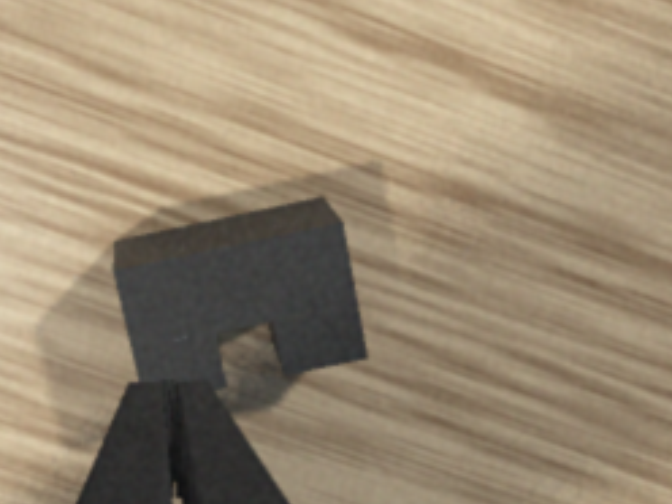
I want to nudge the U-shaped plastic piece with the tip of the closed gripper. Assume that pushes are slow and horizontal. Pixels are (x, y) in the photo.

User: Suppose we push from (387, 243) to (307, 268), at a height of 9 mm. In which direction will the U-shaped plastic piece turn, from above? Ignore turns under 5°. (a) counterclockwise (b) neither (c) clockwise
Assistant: b
